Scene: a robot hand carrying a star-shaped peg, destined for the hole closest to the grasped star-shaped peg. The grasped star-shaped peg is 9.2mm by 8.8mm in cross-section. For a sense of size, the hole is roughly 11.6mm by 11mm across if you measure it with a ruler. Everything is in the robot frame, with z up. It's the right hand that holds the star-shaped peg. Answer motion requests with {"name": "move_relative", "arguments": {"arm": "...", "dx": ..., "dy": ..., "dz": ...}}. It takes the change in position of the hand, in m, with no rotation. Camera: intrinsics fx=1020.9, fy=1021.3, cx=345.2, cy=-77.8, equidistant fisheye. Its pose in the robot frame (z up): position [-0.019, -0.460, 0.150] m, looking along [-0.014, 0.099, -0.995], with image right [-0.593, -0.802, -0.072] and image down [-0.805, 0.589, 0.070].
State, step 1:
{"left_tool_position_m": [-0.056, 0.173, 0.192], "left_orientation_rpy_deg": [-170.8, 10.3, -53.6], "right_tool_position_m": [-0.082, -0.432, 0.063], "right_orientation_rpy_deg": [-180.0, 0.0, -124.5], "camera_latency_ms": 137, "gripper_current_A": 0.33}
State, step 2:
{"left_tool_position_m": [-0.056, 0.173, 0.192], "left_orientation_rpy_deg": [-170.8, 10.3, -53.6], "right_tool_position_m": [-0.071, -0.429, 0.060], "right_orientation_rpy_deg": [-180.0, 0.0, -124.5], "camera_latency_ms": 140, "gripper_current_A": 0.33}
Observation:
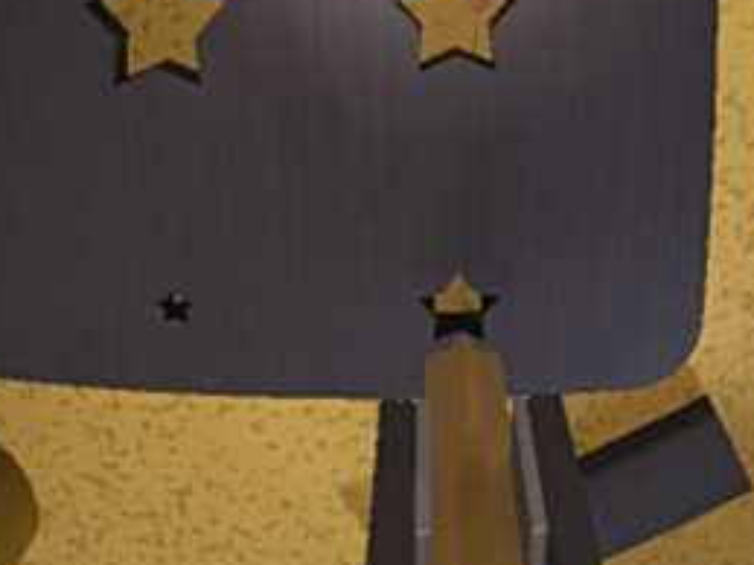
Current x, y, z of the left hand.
[-0.056, 0.173, 0.192]
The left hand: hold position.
{"name": "move_relative", "arguments": {"arm": "left", "dx": 0.000, "dy": 0.000, "dz": 0.000}}
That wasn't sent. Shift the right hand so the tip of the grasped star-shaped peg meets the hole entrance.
{"name": "move_relative", "arguments": {"arm": "right", "dx": 0.000, "dy": 0.000, "dz": -0.016}}
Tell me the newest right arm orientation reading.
[-180.0, 0.0, -124.5]
